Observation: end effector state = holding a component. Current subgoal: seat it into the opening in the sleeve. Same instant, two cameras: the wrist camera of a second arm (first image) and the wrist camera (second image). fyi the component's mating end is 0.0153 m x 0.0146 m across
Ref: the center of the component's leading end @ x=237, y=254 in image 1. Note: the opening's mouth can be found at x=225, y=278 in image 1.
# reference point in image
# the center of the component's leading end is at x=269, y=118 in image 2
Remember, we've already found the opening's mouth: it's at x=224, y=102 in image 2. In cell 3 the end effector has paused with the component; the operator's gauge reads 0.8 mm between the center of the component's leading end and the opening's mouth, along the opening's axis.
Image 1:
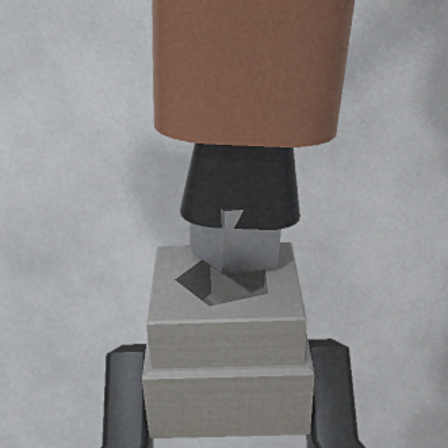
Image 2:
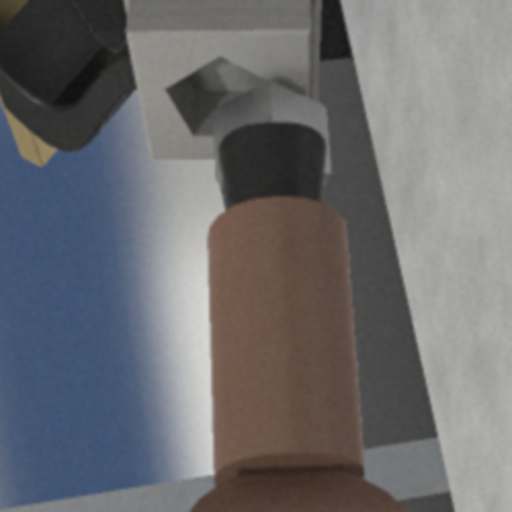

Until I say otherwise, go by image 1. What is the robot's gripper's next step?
Tilt the component's tail end 4° left and 3° to the near side, pivoting on its leading end. Move the component 2.1 mm left and 6.1 mm to the near side. Then push it straight in.
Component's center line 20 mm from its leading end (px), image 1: x=244, y=137
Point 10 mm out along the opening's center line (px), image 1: x=223, y=223
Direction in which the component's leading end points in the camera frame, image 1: [-0.03, 0.83, 0.55]
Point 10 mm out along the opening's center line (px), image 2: x=222, y=162
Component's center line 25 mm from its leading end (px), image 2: x=277, y=280
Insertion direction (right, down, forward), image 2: [0.01, -0.93, 0.36]
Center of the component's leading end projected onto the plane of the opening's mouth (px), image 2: x=269, y=113
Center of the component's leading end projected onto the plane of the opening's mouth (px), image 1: x=237, y=258
